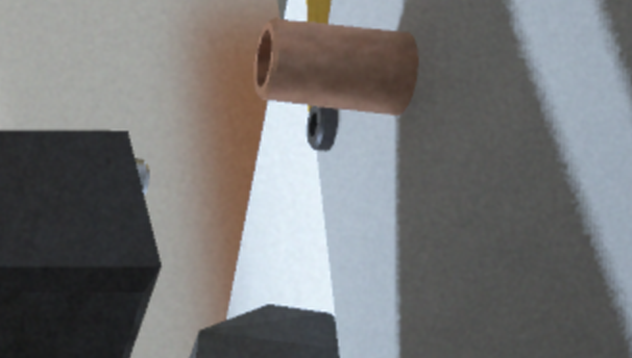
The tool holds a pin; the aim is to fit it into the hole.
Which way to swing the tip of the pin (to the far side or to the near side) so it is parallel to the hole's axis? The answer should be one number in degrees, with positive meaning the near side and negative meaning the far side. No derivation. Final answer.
7.3
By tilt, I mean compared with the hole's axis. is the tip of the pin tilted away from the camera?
yes
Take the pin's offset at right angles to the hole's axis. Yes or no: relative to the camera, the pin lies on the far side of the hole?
Yes
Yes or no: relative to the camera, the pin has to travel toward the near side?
Yes
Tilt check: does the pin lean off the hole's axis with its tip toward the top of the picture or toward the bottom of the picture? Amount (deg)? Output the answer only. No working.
1.3° down
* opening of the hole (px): (263, 58)
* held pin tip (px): (145, 180)
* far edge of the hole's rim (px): (256, 60)
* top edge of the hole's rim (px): (266, 30)
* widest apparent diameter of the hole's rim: 58 px
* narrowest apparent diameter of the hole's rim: 13 px
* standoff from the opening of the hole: 9.3 mm
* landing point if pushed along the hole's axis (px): (231, 191)
